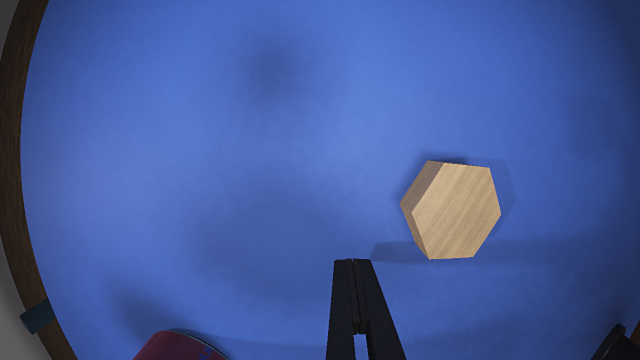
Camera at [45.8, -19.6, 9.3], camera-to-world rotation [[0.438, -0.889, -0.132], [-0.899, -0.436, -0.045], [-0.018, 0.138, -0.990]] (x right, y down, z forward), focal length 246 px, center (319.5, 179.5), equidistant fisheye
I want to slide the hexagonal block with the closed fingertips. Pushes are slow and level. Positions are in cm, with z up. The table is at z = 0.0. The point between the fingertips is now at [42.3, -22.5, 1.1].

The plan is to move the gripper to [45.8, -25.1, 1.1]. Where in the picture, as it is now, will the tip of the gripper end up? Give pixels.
[453, 212]

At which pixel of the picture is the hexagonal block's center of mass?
[452, 209]

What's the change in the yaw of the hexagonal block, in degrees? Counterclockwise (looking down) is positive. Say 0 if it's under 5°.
0
